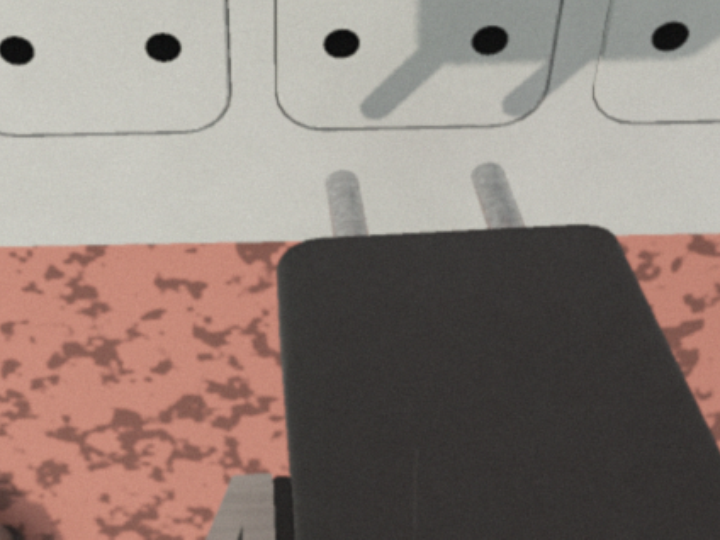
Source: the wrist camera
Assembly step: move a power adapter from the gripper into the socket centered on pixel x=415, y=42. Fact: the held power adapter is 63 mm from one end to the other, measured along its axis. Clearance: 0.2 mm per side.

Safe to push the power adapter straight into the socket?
No. Shift the power adapter 4 mm right and 16 mm towards the camera. Then push it straight in.
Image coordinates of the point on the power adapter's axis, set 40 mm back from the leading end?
(493, 476)
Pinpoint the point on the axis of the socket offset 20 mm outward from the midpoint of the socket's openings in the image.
(446, 149)
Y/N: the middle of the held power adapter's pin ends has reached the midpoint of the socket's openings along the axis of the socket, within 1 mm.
no
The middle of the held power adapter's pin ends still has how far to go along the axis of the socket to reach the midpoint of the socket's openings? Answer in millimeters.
7 mm
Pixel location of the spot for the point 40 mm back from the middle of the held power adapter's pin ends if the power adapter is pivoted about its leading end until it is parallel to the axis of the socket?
(483, 476)
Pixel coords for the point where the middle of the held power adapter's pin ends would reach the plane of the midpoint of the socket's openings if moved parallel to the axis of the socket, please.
(406, 142)
